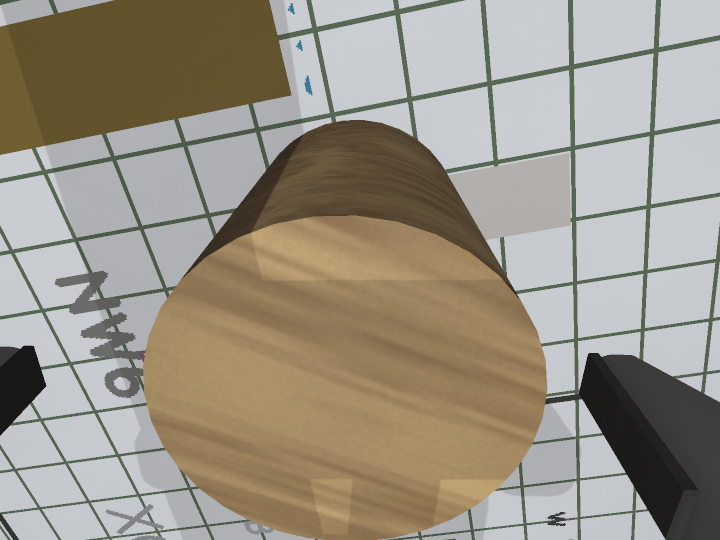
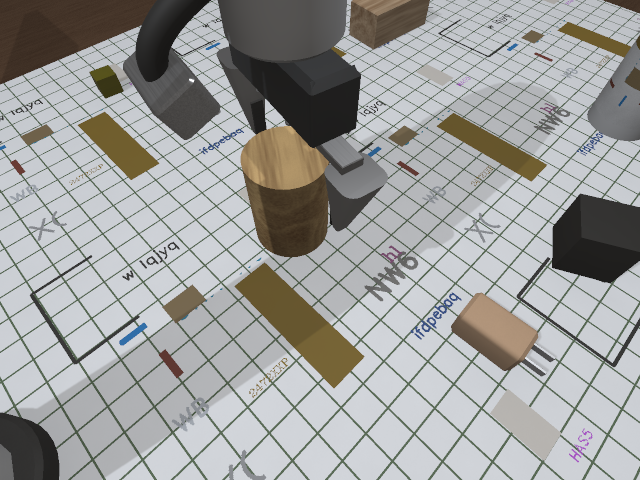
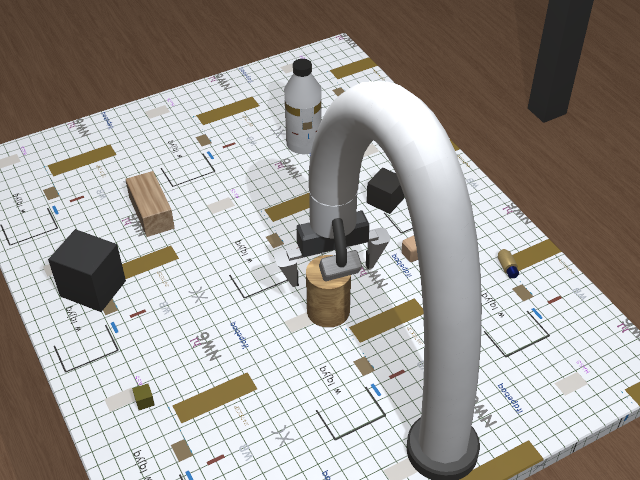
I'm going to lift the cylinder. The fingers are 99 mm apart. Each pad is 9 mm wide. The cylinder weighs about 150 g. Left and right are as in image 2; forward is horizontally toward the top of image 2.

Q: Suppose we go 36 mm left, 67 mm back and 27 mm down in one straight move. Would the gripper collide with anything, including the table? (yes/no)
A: no
